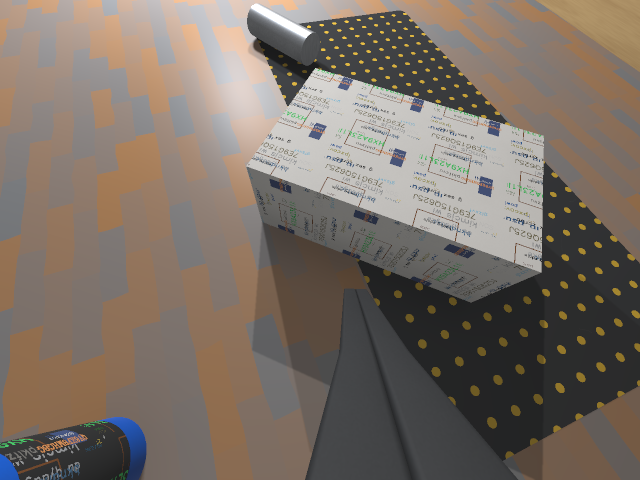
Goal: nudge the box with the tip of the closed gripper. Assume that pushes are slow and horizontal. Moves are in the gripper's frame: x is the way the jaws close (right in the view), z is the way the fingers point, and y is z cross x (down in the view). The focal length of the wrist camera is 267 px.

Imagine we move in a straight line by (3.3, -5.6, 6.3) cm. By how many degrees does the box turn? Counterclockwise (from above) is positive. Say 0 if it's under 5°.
0
